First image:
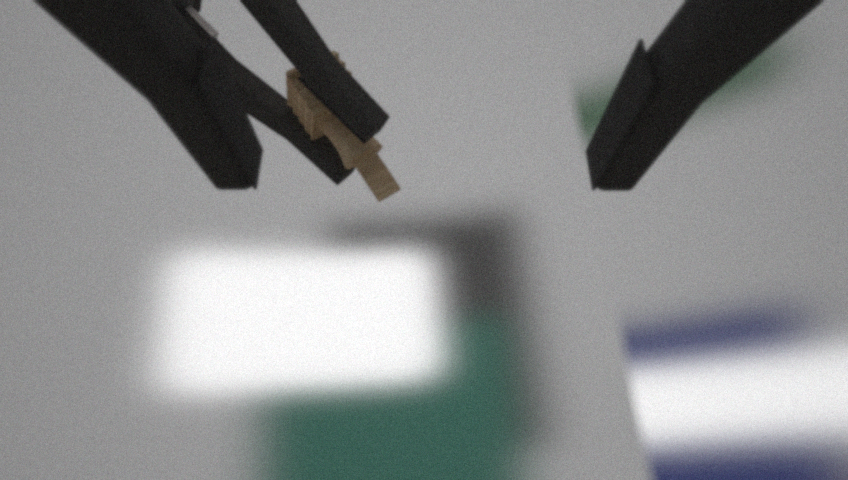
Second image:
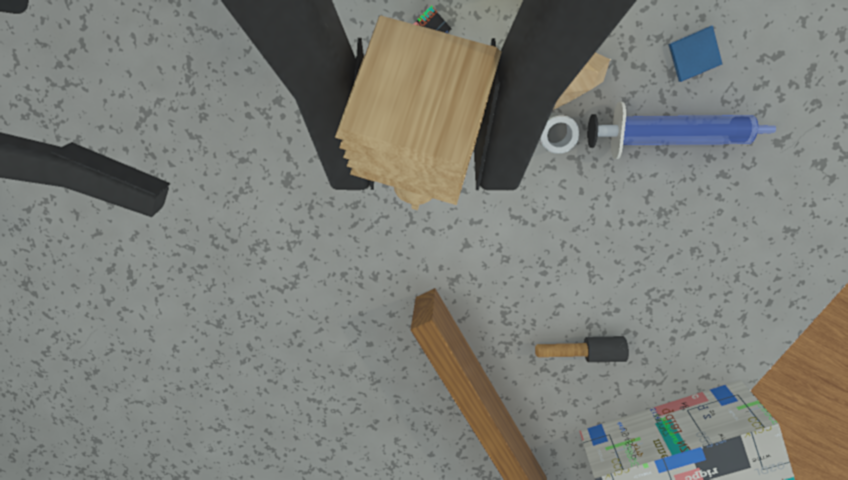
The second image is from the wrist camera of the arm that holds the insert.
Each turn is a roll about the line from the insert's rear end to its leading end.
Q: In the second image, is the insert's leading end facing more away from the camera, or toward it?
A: away
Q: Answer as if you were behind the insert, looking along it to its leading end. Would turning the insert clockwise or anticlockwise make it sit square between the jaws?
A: anticlockwise
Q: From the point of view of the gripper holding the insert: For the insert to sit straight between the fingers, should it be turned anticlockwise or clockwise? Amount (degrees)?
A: 16.8° anticlockwise
